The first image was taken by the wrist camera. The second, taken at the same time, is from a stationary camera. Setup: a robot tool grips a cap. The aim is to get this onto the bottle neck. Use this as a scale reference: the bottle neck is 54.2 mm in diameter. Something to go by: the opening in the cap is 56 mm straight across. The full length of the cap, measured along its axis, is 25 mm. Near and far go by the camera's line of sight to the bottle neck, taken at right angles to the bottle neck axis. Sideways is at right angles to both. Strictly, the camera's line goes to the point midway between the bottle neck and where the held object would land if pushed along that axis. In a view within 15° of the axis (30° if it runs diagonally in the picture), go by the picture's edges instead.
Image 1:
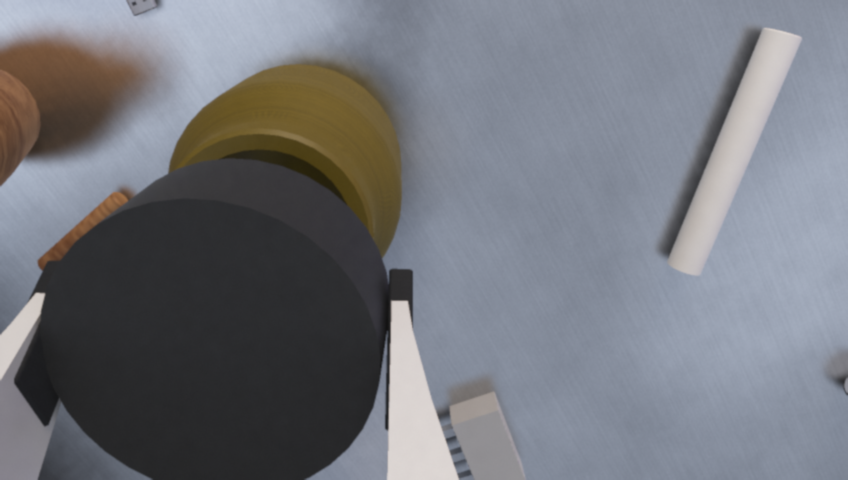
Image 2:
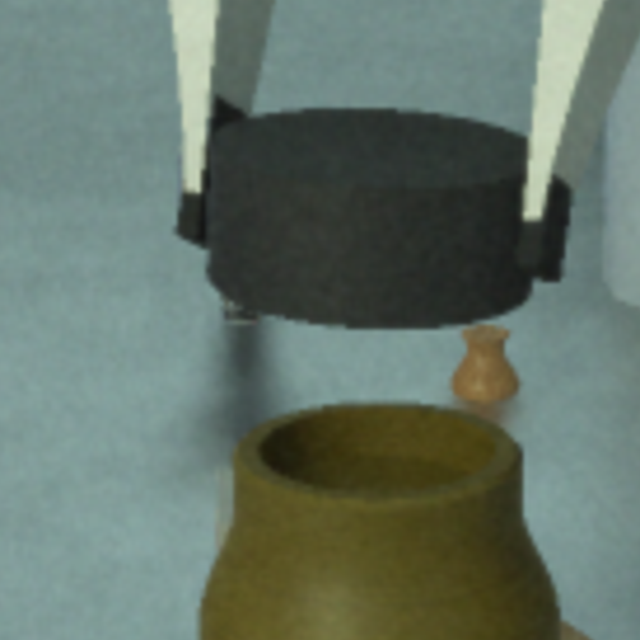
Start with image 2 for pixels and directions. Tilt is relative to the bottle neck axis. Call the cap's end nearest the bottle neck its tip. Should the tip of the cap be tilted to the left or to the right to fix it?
The tip should be tilted to the right.

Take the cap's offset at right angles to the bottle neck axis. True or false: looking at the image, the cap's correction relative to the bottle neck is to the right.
True

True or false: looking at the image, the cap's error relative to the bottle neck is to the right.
False

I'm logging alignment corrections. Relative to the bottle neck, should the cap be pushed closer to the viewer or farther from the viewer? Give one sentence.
It should be pushed closer to the viewer.

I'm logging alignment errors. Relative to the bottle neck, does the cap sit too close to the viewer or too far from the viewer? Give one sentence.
It sits too far from the viewer.

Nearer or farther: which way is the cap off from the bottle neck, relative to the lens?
Farther
